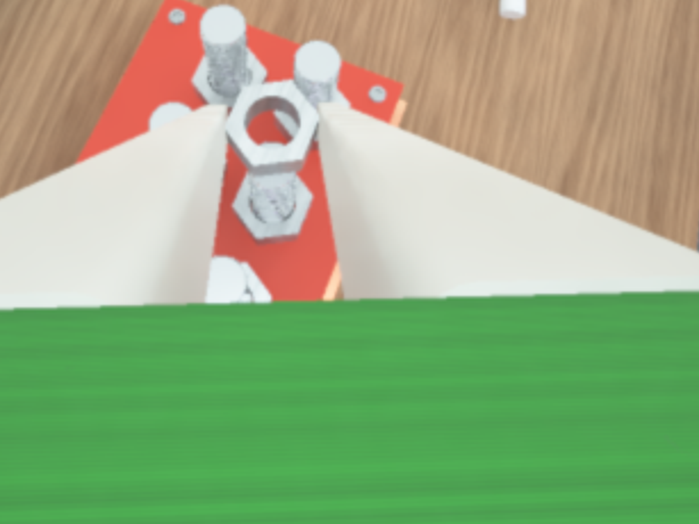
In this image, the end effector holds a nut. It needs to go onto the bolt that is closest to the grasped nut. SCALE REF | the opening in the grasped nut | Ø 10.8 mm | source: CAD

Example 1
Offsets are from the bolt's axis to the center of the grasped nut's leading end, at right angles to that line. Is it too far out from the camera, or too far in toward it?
Too far out from the camera, 6 mm.
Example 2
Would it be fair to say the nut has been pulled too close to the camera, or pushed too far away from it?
pushed
